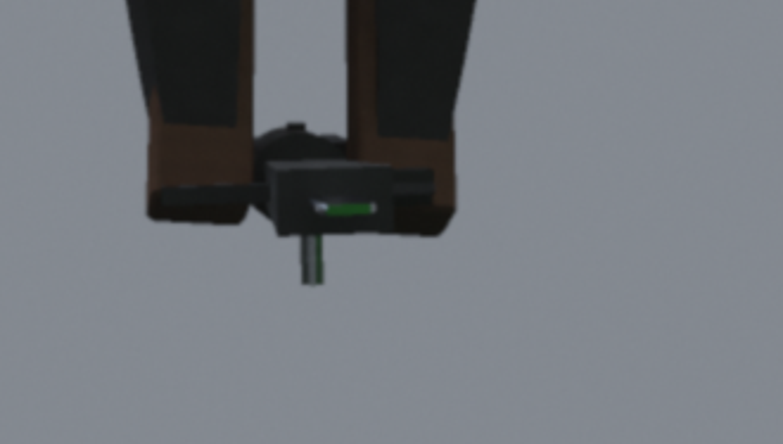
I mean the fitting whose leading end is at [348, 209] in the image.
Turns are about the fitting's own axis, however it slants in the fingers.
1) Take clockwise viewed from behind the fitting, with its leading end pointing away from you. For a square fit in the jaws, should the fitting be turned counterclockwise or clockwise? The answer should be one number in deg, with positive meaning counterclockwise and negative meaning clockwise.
5
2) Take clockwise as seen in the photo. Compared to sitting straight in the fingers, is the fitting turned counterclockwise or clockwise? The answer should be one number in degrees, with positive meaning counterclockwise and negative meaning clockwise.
5
